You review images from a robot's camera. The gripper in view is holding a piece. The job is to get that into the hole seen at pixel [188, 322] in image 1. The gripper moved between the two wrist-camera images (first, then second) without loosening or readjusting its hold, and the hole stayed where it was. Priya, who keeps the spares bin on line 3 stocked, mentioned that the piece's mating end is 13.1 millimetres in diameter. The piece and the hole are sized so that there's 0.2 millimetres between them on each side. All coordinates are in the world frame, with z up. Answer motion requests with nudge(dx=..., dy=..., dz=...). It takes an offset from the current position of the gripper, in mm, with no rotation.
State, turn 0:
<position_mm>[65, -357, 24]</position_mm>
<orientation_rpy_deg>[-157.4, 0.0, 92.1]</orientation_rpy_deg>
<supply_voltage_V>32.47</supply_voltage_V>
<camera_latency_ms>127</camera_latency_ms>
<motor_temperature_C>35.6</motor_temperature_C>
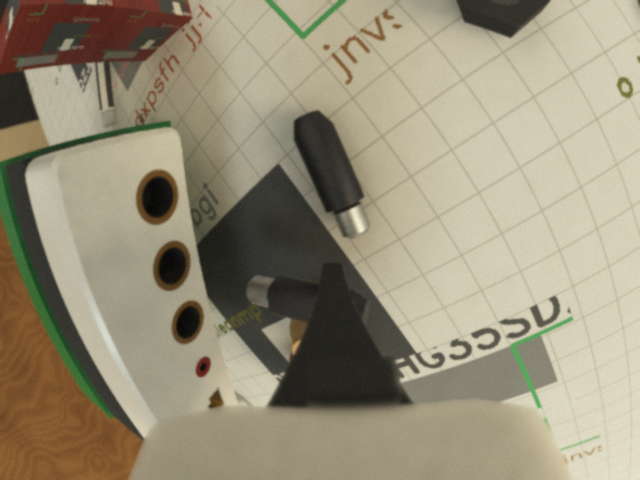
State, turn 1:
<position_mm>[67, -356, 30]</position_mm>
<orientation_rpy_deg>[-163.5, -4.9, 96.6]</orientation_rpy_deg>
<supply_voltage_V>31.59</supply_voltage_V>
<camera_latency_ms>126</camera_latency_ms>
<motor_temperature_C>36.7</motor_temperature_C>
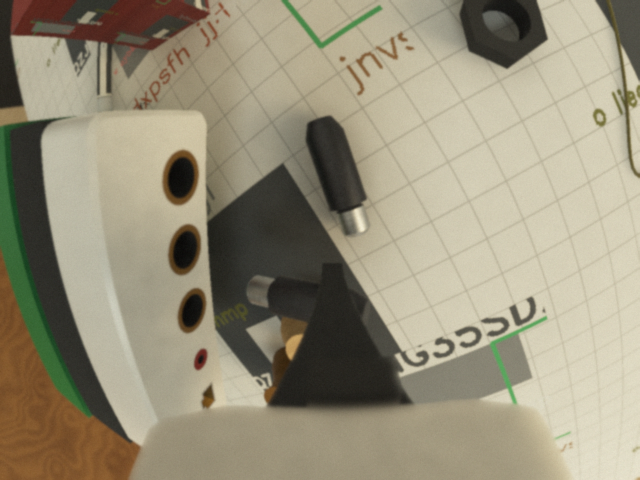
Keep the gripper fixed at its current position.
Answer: nudge(dx=0, dy=0, dz=0)
